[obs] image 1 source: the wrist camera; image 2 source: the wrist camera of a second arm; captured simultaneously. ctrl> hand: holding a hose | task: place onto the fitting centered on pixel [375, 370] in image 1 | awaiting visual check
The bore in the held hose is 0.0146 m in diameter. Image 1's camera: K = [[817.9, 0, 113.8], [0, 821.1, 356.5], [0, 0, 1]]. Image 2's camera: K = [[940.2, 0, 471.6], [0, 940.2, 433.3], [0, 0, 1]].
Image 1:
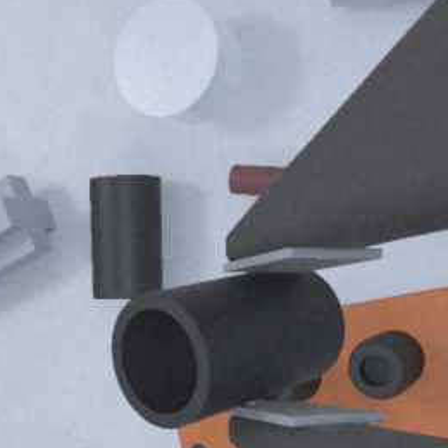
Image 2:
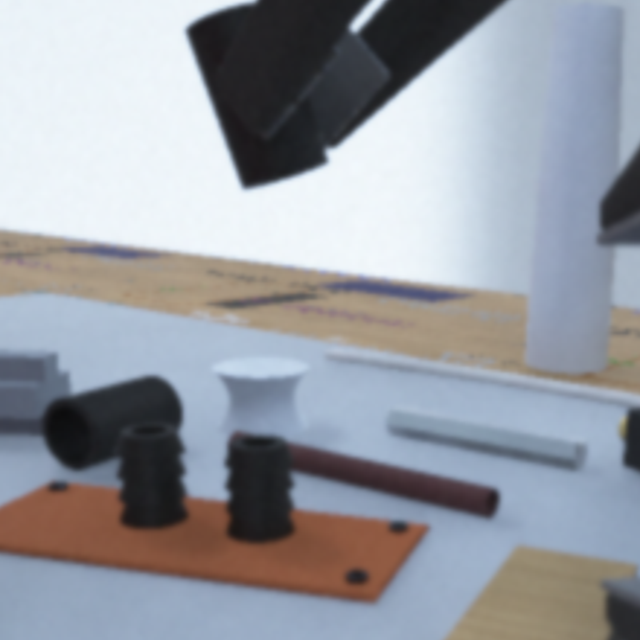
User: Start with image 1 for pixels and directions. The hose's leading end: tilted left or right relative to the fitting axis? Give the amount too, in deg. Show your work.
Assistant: Leading end at (295, 323)
30 mm back along its center line: (163, 360)
If it were straight, that would be at (224, 340)
The difference has a component of 66.7 px left
At about 6.96 px/mm, that's 66.7 / 6.96 = 9.6 mm
Its rear end leans asin(9.6 / 30) = 19° that way, so its leading end points right
Answer: Right, 19 degrees
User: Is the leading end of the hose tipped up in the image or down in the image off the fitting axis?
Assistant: Up
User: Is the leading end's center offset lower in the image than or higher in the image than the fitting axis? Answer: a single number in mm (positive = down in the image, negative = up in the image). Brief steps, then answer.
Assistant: Leading end at (295, 323), fitting at (375, 370)
Gap along the axis ≈ 51.9 mm
Pushed straight on, it lands at (367, 304)
Its miss has a component of 65.5 px up in the image
Scale that way ≈ 4.65 px/mm
Offset = 65.5 / 4.65 = 14.1 mm
Answer: -14.1
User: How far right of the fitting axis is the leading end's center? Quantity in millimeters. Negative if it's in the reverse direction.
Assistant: -2.2
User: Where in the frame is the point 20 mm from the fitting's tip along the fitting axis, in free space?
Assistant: (353, 383)
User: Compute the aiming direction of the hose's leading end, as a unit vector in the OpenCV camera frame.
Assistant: [0.74, -0.19, 0.64]
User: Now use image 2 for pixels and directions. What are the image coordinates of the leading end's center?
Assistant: (286, 176)
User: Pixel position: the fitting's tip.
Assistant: (258, 441)
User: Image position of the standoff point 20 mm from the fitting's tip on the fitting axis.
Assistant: (256, 344)
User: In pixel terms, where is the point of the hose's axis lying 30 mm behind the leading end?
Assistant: (232, 24)
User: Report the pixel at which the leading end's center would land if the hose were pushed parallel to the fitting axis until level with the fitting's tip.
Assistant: (290, 424)
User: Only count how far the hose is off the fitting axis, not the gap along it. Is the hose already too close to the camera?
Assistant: No
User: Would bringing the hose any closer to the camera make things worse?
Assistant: No
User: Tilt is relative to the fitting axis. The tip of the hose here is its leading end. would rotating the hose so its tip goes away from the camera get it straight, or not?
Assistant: yes
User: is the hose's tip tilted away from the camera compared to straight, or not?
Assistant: no
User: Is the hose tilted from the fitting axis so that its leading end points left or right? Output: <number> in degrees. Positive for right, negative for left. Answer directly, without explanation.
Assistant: +19
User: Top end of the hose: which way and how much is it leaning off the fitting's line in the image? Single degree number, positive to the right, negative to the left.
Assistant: -19°
